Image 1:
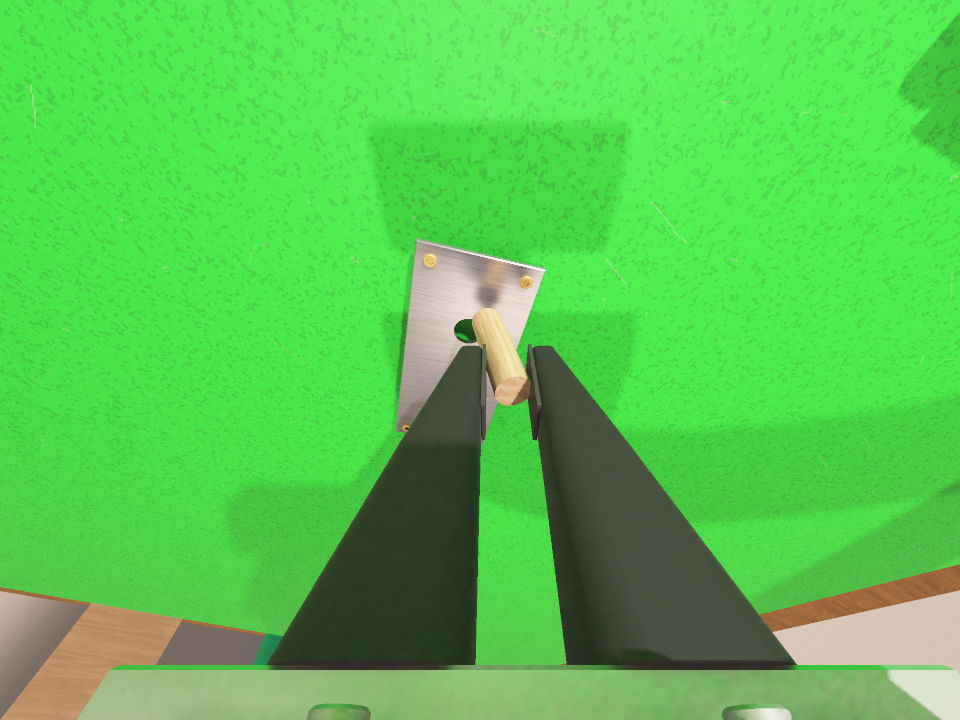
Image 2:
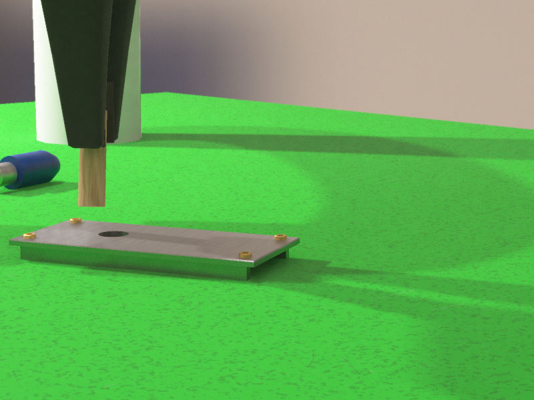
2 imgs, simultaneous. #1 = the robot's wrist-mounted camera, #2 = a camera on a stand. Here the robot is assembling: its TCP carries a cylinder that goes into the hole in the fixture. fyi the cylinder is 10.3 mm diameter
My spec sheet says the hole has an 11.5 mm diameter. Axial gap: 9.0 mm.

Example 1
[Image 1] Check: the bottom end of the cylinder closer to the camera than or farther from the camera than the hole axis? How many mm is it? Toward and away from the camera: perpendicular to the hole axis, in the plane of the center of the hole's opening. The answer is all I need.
Closer, 11 mm

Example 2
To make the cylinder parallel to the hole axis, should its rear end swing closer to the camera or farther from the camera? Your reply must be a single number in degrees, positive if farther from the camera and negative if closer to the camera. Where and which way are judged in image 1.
2

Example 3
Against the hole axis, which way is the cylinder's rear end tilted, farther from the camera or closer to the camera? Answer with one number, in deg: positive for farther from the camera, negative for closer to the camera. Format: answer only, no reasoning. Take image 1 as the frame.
-2

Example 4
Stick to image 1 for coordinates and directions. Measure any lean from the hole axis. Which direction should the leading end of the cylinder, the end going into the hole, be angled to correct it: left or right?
right

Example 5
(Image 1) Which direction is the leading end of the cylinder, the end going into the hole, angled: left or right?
left
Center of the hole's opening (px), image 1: [468, 331]
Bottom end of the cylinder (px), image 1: [486, 321]
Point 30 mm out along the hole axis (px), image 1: [463, 383]
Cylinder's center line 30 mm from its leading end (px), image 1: [507, 375]
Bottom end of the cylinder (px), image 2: [91, 206]
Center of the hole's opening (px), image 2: [113, 234]
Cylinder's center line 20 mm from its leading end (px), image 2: [92, 154]
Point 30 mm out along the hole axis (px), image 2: [112, 155]
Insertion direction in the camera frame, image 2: [0.00, 0.99, 0.17]
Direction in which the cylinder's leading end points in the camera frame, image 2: [-0.02, 1.00, -0.04]
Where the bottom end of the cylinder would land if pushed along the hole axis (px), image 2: [92, 229]
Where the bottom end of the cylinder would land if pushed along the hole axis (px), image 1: [486, 308]
